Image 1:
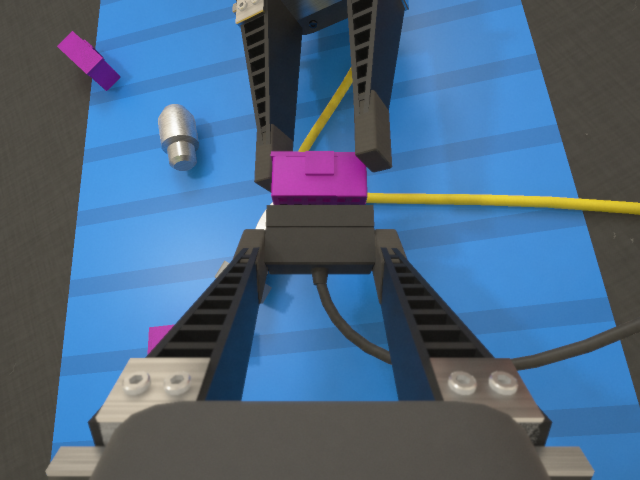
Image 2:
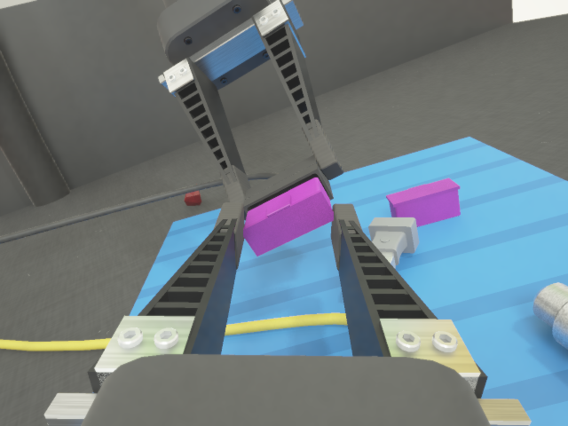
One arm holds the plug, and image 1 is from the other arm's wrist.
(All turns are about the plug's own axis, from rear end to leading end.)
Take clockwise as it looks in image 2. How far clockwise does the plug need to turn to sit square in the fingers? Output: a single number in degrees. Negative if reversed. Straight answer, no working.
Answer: 29
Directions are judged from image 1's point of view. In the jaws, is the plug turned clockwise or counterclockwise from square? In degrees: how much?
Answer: clockwise, 29 degrees
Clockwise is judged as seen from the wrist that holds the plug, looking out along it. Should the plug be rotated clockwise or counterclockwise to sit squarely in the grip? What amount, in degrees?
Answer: clockwise, 29 degrees
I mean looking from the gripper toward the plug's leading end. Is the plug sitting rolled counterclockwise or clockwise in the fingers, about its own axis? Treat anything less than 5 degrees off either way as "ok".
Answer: counterclockwise
